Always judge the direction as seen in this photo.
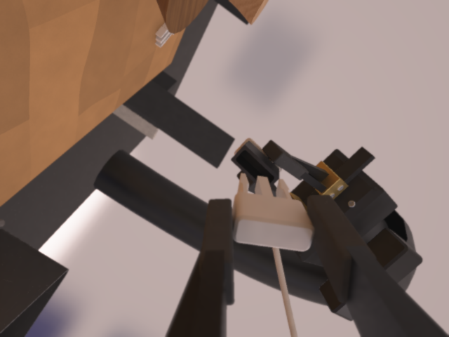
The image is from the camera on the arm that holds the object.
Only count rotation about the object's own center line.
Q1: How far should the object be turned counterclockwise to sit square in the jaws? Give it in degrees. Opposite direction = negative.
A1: 11

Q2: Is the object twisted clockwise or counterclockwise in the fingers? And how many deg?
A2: clockwise, 11 deg
